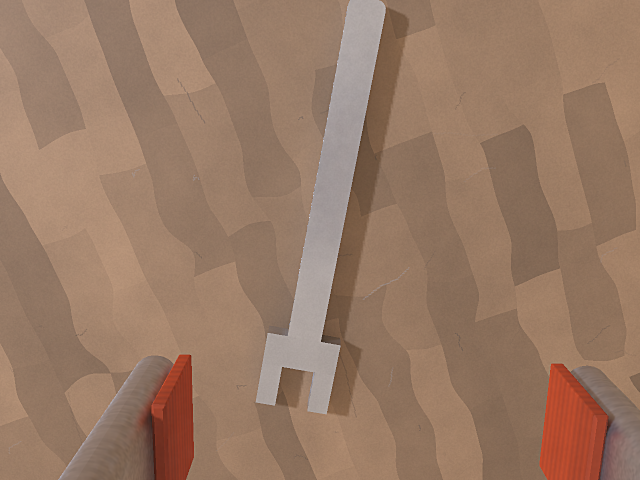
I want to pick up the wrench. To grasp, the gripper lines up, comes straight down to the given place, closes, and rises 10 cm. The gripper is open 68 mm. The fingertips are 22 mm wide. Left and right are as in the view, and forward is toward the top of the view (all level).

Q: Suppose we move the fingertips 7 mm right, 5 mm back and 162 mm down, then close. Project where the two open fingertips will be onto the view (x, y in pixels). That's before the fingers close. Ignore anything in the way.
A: (284, 239) and (437, 243)

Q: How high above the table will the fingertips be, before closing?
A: 3 mm

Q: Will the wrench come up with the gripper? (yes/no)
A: yes
